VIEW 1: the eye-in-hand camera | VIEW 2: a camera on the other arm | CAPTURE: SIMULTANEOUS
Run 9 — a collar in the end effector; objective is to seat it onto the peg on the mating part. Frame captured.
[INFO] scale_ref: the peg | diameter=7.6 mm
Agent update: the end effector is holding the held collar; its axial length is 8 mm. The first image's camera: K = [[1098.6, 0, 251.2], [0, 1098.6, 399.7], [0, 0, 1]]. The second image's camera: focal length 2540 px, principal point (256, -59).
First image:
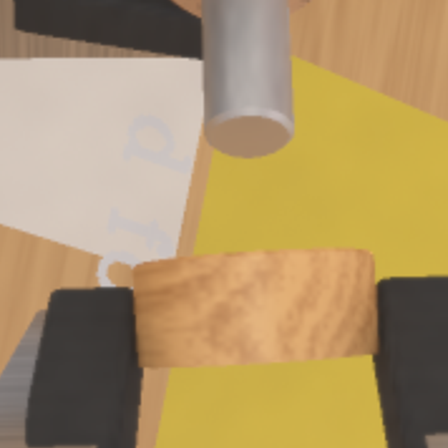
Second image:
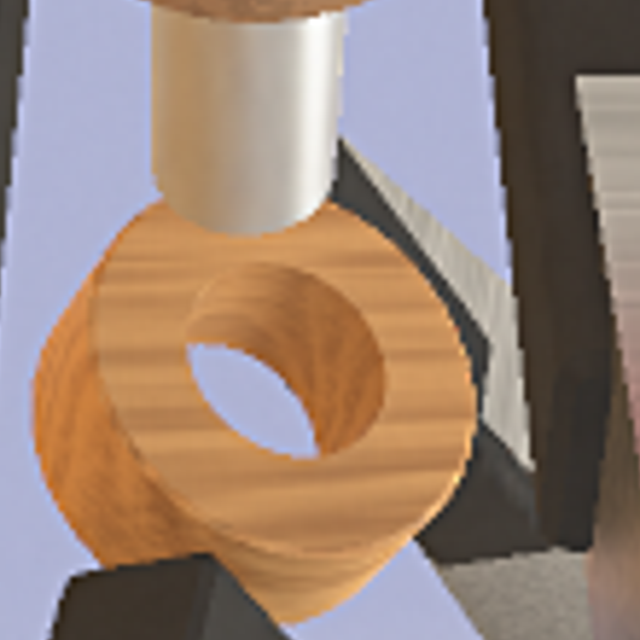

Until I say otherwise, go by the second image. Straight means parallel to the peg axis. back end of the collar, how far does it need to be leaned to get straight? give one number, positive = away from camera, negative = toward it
-5°
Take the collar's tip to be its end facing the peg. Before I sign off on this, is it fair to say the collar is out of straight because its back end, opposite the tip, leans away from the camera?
Yes
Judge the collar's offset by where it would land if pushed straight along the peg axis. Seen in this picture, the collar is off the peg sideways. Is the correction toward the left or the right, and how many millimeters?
Toward the left, 2 mm
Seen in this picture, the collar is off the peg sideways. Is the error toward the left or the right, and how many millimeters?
Toward the right, 2 mm
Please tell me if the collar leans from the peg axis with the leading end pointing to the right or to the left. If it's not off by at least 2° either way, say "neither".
right
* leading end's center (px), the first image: (252, 258)
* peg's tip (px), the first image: (249, 137)
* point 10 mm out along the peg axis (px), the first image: (253, 246)
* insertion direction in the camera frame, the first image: [-0.03, -0.95, 0.31]
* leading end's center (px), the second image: (287, 357)
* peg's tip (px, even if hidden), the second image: (242, 171)
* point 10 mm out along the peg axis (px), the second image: (238, 318)
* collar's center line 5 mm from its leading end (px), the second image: (245, 408)
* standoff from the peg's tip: 12 mm
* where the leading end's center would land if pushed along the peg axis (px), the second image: (297, 180)
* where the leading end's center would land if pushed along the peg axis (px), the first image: (248, 122)
